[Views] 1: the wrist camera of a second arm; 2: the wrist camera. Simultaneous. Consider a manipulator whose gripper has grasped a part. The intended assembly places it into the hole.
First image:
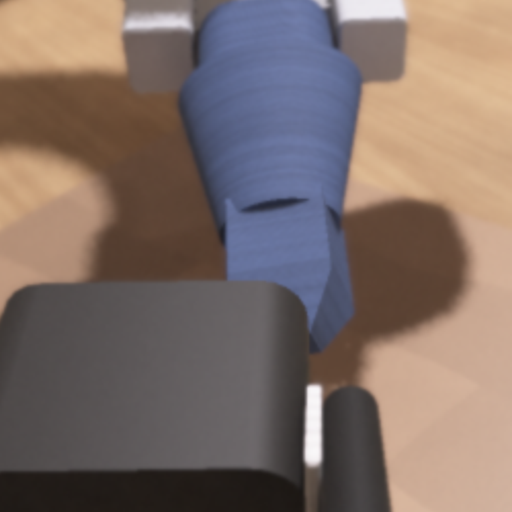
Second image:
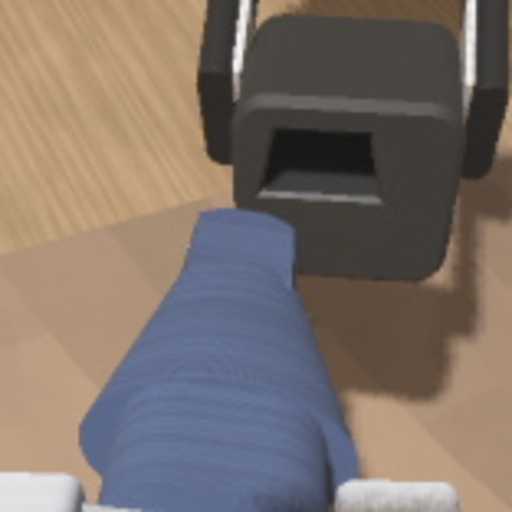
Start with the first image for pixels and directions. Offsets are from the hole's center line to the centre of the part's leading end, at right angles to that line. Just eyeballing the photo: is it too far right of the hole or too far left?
It's too far right.
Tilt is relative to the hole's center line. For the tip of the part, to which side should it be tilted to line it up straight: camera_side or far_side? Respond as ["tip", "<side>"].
["tip", "camera_side"]
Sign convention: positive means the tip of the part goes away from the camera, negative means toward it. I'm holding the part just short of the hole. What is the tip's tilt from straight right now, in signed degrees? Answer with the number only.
5
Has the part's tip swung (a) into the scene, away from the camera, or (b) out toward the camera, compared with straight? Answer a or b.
a
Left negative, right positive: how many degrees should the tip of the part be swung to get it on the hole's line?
-5°
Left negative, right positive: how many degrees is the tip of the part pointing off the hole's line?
5°
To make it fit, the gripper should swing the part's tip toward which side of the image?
Left
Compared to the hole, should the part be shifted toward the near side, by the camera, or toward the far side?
Toward the near side, 4.6 mm.
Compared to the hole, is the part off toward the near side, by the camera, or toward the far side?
Toward the far side, 4.6 mm.
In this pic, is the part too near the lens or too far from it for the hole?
Too far
